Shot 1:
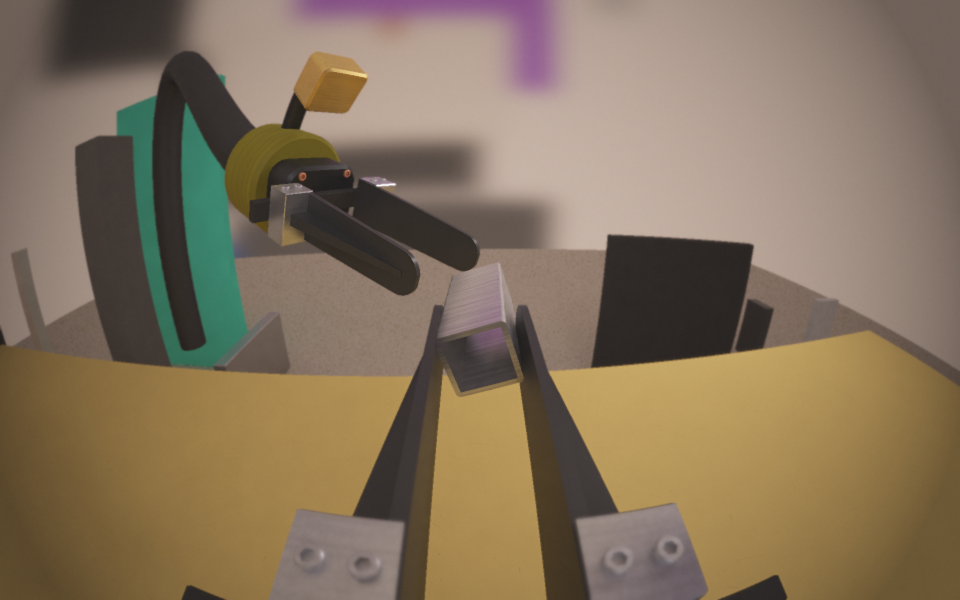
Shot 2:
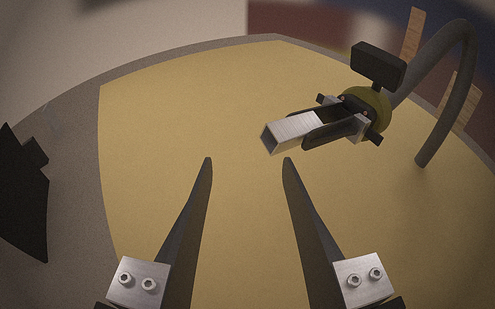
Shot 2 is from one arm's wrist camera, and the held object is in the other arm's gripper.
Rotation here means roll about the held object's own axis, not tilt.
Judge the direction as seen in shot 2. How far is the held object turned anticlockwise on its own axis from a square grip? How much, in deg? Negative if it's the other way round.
-19
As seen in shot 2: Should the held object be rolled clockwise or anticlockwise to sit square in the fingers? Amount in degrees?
19° anticlockwise
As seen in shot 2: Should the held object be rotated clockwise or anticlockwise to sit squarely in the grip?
Anticlockwise
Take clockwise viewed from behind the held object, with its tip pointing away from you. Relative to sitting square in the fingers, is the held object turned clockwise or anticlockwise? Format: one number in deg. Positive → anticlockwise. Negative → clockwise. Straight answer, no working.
19
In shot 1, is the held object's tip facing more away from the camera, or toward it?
Away
